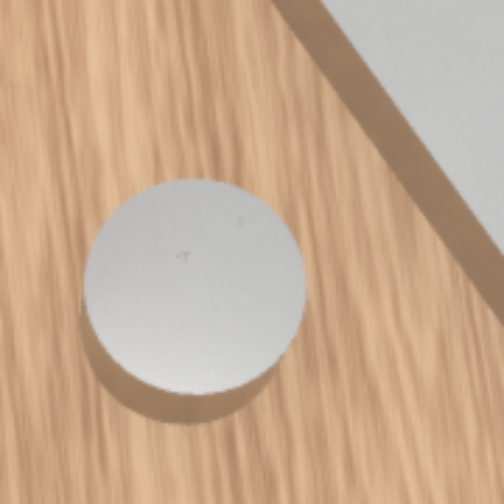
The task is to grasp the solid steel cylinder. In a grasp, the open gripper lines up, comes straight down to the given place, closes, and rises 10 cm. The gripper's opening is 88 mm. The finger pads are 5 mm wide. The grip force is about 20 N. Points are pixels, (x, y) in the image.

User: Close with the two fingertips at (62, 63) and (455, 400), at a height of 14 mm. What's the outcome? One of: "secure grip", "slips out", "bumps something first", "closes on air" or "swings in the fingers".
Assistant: slips out
